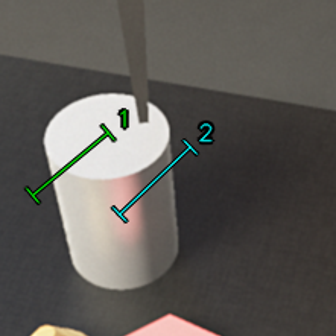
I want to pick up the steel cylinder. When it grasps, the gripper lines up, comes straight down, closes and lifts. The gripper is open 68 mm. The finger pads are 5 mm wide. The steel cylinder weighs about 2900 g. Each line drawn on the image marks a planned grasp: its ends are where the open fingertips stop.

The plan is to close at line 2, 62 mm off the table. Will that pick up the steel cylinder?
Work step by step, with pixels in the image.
Open fingertips: (119, 214) and (190, 147)
Way in: a finger hits the steel cylinder at (114, 172).
Answer: No
